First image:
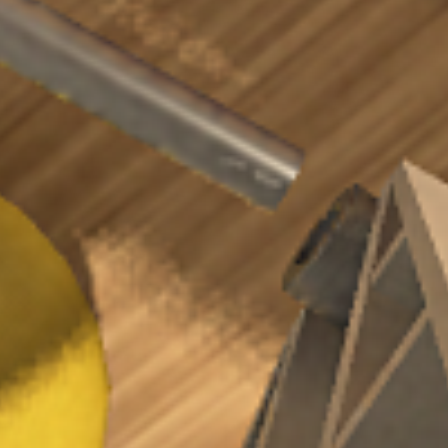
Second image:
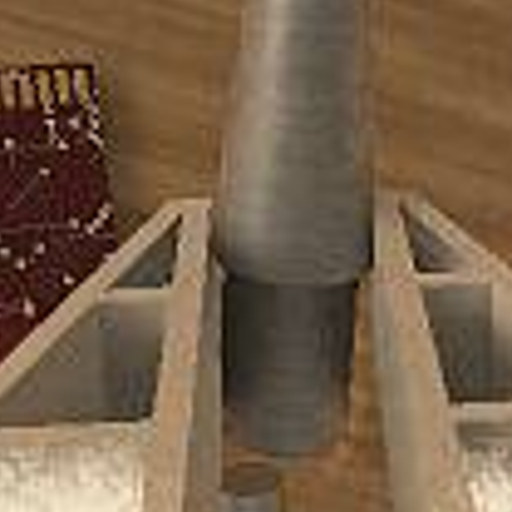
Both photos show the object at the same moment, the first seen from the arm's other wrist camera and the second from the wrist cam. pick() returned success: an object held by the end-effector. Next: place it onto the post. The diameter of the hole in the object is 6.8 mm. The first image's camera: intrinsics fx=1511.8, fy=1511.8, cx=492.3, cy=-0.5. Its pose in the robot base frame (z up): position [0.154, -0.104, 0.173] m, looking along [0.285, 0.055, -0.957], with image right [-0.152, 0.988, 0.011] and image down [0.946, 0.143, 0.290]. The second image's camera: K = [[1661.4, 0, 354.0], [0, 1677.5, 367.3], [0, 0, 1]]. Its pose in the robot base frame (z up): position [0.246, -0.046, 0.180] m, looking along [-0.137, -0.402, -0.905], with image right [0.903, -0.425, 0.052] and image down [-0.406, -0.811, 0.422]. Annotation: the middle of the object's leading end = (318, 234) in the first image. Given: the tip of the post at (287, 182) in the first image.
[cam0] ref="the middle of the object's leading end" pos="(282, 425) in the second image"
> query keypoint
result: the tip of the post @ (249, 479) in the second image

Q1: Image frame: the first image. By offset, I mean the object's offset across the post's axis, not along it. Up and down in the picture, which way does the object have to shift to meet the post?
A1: Up
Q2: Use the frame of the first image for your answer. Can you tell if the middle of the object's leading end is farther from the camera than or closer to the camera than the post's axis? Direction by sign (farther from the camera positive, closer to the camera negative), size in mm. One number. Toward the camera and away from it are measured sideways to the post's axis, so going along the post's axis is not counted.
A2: 1.7
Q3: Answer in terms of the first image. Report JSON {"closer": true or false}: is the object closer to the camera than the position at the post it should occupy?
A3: {"closer": false}
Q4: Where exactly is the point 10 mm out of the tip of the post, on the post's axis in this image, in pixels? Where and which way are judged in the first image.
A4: (380, 234)
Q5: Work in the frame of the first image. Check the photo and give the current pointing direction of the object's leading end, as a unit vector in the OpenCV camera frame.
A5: [-0.79, -0.60, -0.15]
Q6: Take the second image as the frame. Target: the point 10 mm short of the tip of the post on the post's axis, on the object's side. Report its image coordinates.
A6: (242, 381)
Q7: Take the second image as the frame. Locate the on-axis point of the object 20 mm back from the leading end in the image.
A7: (294, 222)
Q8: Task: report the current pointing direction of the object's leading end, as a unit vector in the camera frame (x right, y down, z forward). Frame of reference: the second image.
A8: [-0.07, 0.89, 0.45]
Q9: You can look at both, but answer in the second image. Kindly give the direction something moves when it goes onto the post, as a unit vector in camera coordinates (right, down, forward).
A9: [0.03, 0.91, 0.42]
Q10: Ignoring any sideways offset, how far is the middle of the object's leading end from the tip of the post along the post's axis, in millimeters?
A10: 5.1 mm
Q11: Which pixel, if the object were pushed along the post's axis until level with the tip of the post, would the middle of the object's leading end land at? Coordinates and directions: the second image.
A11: (285, 475)
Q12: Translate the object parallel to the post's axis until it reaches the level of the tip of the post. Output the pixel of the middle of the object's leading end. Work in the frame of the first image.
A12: (270, 208)
